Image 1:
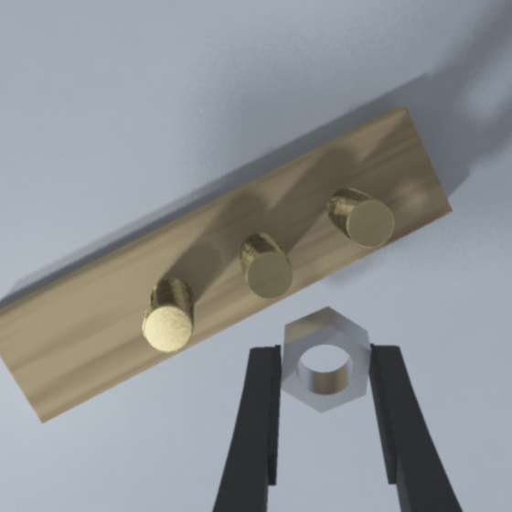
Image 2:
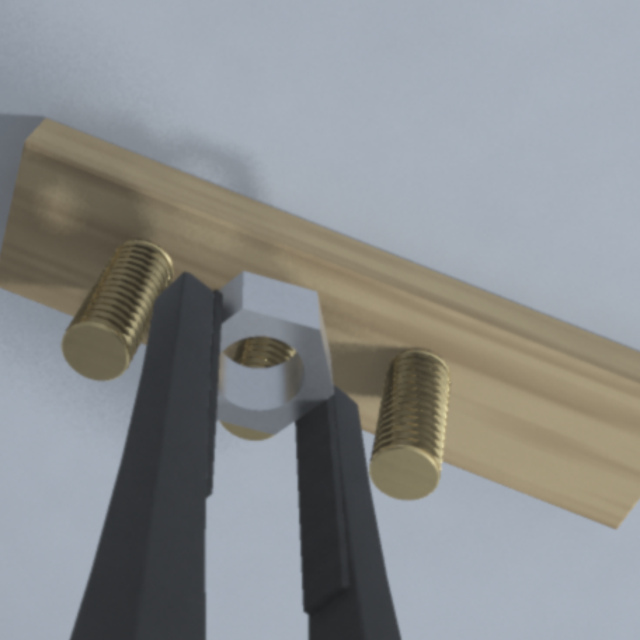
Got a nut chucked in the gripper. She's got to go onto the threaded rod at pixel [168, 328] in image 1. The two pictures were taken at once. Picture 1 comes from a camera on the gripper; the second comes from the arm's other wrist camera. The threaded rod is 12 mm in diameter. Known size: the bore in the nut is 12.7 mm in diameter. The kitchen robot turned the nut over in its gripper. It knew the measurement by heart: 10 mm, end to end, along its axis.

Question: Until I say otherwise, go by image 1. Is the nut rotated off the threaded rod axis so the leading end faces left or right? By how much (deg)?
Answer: Right, 9.2°
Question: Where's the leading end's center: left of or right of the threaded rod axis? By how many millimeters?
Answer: Right, 34.9 mm
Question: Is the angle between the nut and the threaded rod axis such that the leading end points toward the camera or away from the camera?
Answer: Toward
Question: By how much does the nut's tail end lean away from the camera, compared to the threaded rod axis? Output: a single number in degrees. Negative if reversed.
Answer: 7.4
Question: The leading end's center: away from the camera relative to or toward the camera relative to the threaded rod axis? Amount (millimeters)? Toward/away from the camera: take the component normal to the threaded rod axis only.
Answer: Away, 10.9 mm
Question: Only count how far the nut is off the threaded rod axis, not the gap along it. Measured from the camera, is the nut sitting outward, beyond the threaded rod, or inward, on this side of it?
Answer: Outward
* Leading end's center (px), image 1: [323, 348]
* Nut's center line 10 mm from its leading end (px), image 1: [325, 369]
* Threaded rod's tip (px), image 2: [404, 475]
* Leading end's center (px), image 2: [259, 333]
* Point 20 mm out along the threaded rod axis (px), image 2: [390, 564]
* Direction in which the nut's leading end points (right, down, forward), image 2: [0.00, -0.53, 0.85]
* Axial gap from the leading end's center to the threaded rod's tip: 5.7 mm
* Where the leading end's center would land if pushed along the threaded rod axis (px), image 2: [267, 312]
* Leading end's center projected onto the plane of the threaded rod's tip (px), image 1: [320, 340]
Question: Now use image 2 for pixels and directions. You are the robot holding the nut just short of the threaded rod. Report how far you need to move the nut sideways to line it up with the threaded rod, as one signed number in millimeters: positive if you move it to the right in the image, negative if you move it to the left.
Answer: +26.7 mm
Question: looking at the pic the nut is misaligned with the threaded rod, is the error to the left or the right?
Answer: to the left
